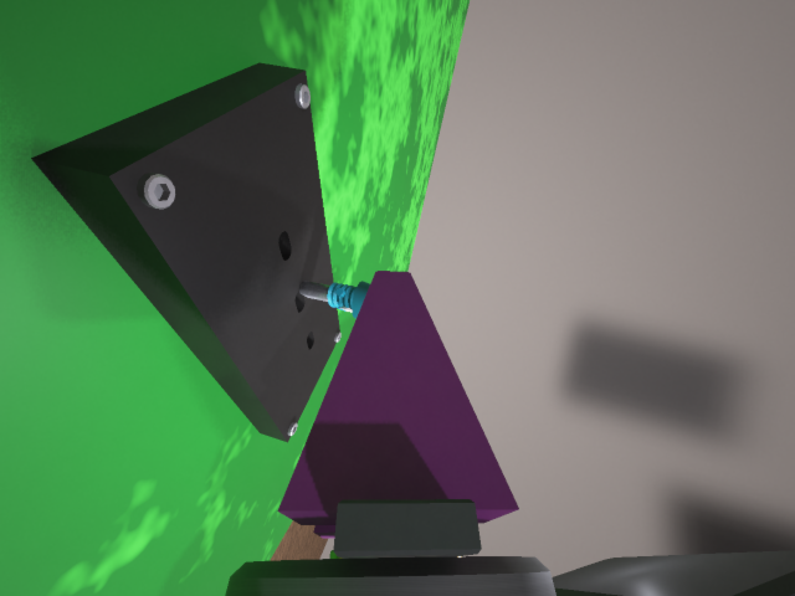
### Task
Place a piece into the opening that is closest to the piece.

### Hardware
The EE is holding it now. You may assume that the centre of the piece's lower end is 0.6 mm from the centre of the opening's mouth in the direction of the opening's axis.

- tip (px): [305, 289]
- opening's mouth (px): [300, 301]
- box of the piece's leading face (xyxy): [299, 281, 311, 297]
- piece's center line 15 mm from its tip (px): [338, 295]
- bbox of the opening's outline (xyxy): [295, 290, 304, 312]
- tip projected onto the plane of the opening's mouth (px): [304, 288]
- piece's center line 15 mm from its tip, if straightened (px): [338, 297]
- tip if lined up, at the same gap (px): [301, 301]
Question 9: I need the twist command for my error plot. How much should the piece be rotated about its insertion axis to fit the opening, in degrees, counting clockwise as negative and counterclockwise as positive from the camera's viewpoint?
-29.3°
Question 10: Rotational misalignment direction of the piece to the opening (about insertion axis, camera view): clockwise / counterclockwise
counterclockwise
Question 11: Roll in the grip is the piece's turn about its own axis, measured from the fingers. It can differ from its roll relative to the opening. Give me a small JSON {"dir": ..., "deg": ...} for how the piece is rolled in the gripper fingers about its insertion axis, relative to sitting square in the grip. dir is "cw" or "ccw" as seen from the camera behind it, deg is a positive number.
{"dir": "ccw", "deg": 29.3}
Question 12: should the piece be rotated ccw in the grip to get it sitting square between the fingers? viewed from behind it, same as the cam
no
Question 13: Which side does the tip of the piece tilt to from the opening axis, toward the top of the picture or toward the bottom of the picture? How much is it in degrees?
3.2 deg down
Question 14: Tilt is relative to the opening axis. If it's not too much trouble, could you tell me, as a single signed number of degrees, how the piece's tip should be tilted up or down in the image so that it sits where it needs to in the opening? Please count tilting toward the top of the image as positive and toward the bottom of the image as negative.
+3.2°
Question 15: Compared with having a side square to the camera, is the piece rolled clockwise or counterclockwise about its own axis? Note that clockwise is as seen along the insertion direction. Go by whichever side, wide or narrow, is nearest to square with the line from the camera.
clockwise
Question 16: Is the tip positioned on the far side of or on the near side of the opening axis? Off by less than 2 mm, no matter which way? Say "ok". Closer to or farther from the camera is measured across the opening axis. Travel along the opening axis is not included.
ok
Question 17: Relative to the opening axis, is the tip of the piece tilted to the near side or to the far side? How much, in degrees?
4.6 deg to the far side
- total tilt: 5.6 deg
